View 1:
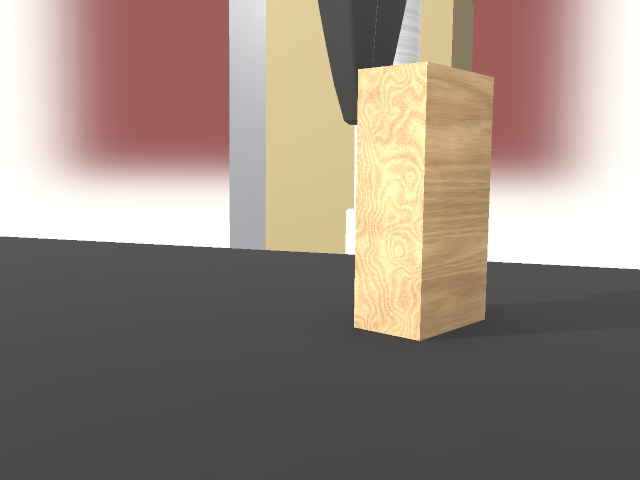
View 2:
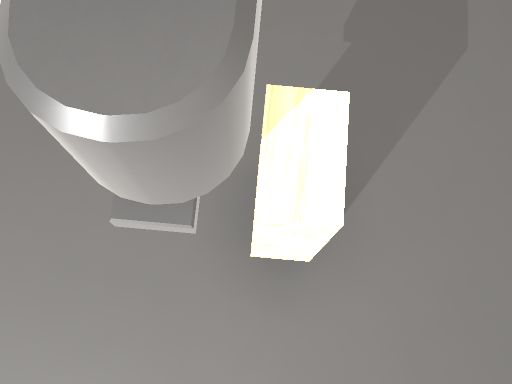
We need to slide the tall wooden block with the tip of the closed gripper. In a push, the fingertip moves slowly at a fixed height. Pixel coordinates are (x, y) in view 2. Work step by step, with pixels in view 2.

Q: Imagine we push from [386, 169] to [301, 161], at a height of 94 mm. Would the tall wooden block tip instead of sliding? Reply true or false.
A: Center of mass: [291, 188]
The push is 94 mm up, and the edge of the base is 16 mm past the center of mass.
Tipping takes table friction over about 0.2, and most tables have more.
Answer: true
